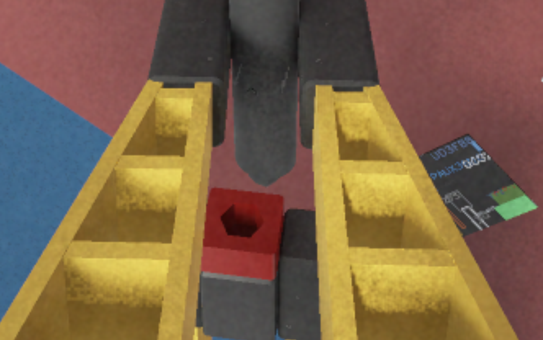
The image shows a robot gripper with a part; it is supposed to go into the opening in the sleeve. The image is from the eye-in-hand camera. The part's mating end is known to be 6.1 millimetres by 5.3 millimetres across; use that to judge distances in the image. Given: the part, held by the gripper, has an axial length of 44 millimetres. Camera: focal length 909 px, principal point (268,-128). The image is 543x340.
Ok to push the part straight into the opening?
No. Swing the part's back end 3° away from the camera, pivoting on its leading end. Turn it 15° counterclockwise, as seen from its back end. Shift the part 3.6 mm left. Then guide it straight in.
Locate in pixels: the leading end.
(265,178)
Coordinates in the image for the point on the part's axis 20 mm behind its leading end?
(264,84)
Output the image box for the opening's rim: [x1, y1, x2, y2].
[220, 202, 263, 237]
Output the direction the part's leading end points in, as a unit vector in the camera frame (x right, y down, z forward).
[0.00, 0.83, 0.56]
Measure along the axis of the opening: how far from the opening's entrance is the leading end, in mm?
10.0 mm
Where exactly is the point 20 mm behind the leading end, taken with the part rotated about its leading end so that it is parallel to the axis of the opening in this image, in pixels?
(265,79)
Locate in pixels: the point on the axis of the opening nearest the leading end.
(241,175)
